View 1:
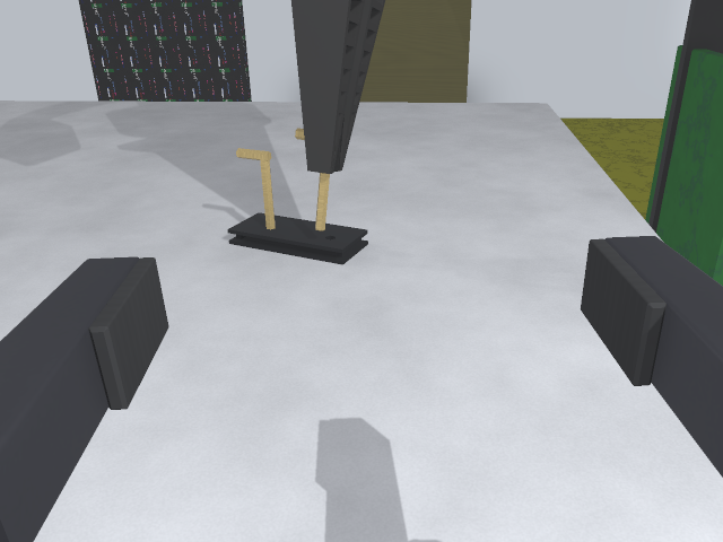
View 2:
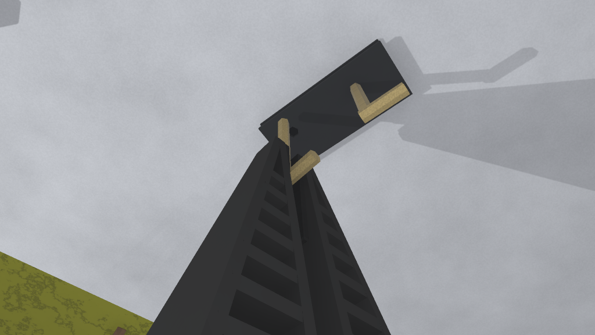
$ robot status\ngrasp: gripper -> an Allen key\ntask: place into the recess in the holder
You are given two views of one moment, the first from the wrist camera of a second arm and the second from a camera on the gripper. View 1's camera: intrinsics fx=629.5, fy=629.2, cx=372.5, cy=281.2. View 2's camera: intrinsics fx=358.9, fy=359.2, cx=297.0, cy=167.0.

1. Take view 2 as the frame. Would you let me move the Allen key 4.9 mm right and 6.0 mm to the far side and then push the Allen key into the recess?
Not yet. Swing the Allen key's back end 6° left and 9° to the near side, pivoting on its tip. Roll it 10° clockwise, as seen from its back end. Then make that move, and guide it straight in.
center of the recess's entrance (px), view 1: [330, 237]
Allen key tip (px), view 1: [319, 229]
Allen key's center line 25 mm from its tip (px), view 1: [324, 176]
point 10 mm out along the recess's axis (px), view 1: [329, 217]
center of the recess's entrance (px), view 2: [293, 132]
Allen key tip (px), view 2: [283, 122]
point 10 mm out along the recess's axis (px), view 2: [292, 140]
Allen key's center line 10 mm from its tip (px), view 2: [283, 134]
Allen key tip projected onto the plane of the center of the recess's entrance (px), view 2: [284, 117]
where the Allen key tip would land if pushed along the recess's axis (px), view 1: [320, 243]
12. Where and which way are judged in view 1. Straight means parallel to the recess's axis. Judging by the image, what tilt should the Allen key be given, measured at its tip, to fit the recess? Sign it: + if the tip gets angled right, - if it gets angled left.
8°
